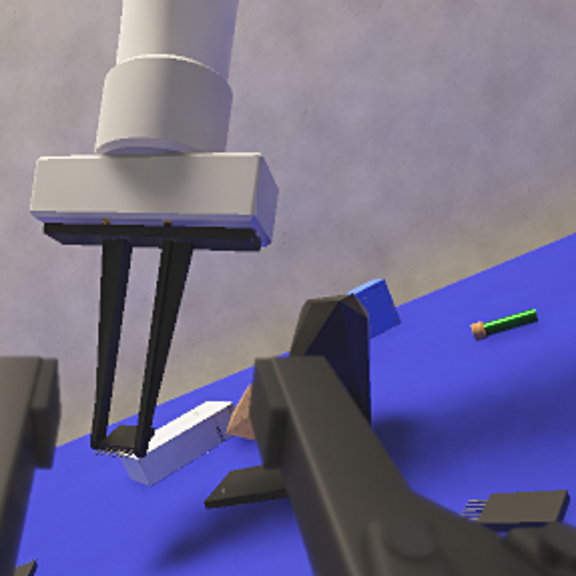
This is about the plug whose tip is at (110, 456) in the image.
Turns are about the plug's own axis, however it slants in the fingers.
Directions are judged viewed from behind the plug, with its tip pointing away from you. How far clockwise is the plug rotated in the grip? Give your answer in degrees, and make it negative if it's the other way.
4.1
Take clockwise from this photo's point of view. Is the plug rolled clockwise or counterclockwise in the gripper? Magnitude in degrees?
Counterclockwise, 4.1°
